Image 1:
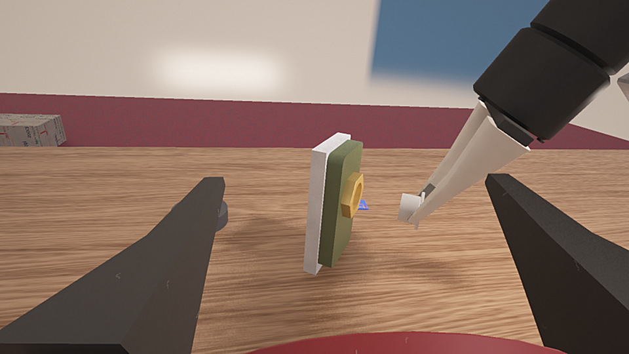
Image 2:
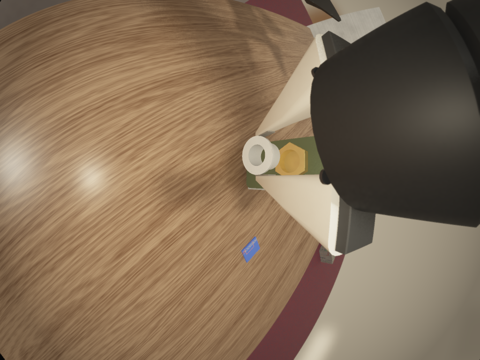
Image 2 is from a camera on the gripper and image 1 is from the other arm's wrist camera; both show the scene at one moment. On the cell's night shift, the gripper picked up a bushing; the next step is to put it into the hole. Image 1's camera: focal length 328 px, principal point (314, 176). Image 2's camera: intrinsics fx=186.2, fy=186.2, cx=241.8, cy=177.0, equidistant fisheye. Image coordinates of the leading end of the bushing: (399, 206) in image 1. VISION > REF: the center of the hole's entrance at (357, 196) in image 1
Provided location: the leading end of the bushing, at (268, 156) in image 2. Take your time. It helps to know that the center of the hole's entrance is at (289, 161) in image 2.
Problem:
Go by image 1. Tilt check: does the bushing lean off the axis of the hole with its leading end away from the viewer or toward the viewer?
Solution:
Toward

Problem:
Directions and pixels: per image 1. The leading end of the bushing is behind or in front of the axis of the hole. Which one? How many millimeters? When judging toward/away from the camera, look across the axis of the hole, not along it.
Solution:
Behind, 0.2 mm

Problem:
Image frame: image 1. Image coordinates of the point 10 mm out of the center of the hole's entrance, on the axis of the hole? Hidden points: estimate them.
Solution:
(368, 199)

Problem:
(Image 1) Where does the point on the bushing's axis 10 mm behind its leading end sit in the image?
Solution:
(412, 209)

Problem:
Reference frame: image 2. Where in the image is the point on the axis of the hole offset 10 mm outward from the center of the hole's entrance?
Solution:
(284, 159)

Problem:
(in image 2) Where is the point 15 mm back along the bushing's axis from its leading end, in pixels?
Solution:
(257, 155)

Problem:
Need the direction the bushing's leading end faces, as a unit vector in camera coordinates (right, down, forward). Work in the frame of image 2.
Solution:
[0.69, -0.03, 0.72]

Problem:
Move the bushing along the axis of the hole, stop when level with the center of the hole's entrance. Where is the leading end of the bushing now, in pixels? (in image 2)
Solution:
(289, 161)

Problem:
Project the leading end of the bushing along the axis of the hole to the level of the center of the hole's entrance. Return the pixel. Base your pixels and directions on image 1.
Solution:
(357, 196)
